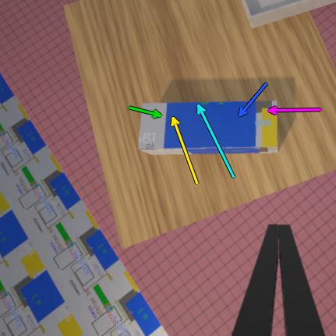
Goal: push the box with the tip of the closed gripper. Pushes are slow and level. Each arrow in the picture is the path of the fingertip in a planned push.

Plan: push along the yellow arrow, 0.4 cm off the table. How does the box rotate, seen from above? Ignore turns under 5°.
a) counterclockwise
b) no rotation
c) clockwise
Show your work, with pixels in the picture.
The push goes from [197, 183] to [173, 118].
In the picture, it goes mostly up.
The center of mass is at [211, 128].
The push's line passes left of the center of mass.
Pushing up, left of the center of mass, turns it clockwise.
Answer: c
